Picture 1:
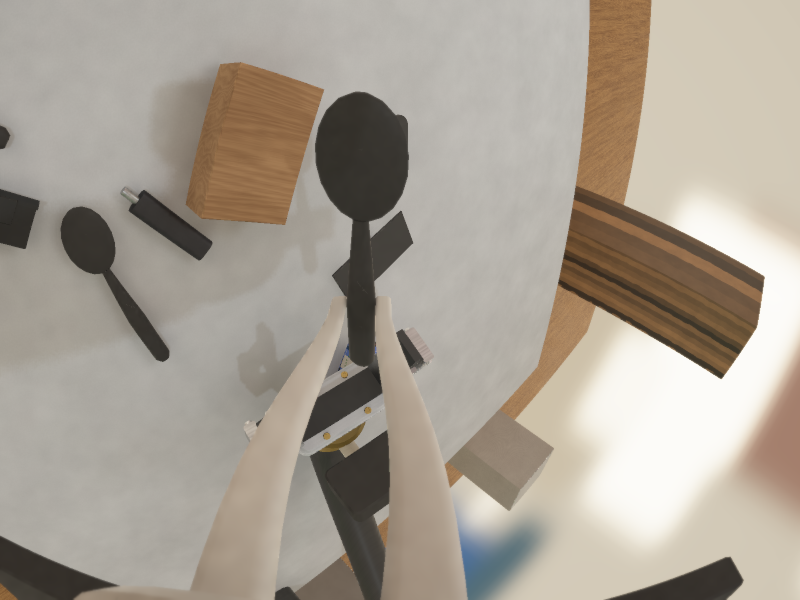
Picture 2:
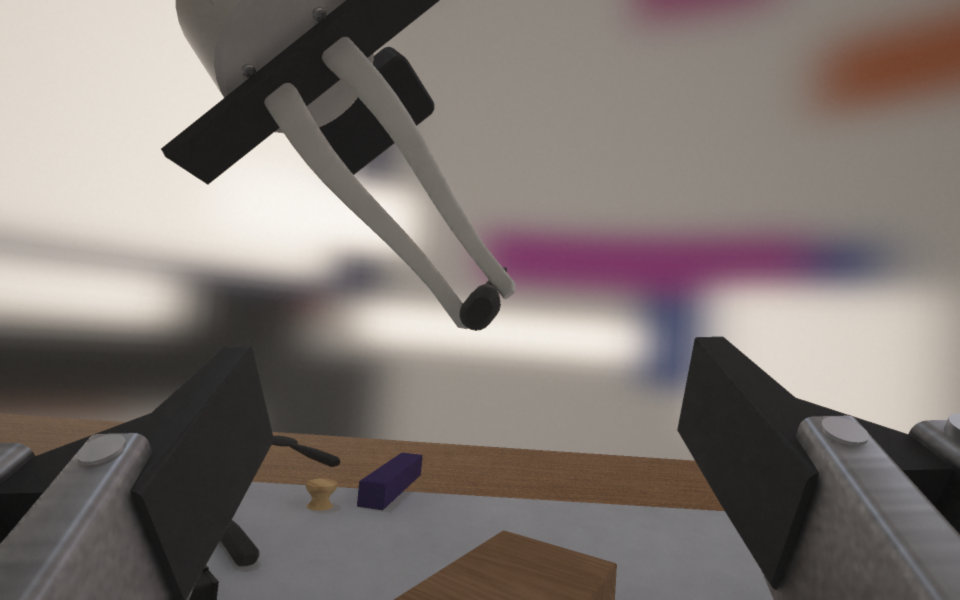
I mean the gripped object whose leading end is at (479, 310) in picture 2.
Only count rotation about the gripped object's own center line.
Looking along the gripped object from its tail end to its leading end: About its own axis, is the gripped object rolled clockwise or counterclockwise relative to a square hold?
clockwise
